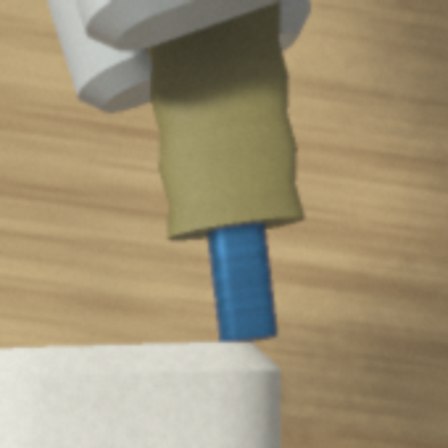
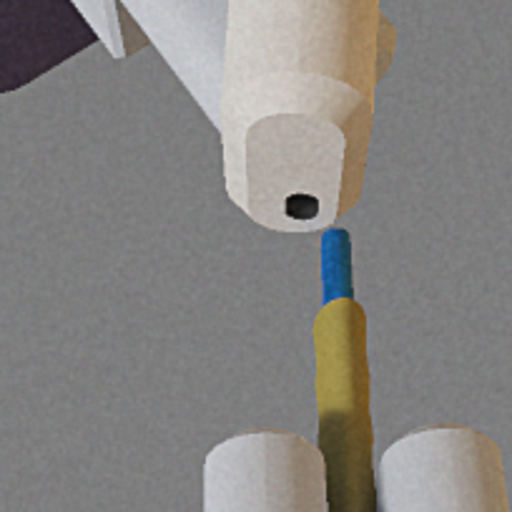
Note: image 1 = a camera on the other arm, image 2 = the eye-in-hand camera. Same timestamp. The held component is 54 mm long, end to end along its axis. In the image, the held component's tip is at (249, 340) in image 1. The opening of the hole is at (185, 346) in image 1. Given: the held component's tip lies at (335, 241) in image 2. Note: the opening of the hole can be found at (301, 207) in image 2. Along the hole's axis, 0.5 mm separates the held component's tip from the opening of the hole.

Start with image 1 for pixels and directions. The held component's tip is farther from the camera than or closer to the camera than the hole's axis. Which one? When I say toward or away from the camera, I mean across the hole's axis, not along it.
Farther

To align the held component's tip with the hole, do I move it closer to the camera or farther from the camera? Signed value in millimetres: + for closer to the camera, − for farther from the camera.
4.5

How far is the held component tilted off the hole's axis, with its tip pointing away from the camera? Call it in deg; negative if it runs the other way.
-4

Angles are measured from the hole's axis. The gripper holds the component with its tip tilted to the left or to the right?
The tip is tilted to the right.

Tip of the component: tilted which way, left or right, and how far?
7° to the right

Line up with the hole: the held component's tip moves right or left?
Left

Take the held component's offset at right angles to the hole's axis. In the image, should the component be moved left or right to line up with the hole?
Left

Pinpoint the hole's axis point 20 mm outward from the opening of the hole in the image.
(184, 98)

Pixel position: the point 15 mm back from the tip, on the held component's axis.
(228, 167)

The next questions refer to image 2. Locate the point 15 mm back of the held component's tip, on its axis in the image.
(342, 377)

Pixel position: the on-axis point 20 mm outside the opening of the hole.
(289, 406)

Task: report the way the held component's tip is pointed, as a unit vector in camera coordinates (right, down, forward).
[-0.03, -0.95, 0.32]

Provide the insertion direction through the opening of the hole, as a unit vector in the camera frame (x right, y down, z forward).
[0.06, -0.98, 0.21]

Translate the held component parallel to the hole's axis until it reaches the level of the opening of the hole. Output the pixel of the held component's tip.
(335, 236)

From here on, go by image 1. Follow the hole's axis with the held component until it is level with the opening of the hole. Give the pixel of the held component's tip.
(248, 346)

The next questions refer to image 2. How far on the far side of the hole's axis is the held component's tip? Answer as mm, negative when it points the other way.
6.1

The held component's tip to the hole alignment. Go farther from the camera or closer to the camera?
Closer

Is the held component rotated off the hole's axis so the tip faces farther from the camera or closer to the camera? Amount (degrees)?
6 degrees farther

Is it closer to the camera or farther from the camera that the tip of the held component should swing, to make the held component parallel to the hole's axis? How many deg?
6 degrees closer
